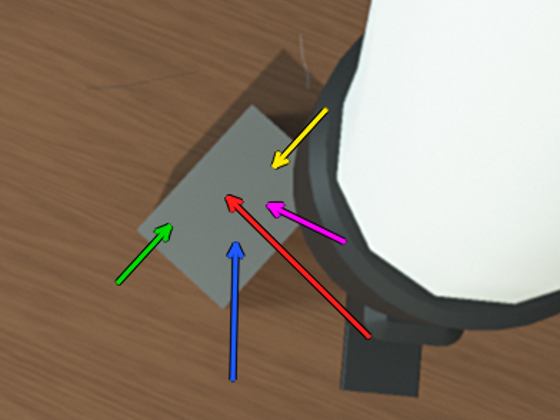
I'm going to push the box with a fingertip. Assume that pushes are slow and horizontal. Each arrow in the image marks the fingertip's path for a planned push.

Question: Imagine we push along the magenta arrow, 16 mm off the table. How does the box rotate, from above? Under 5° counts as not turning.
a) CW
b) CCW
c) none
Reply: b
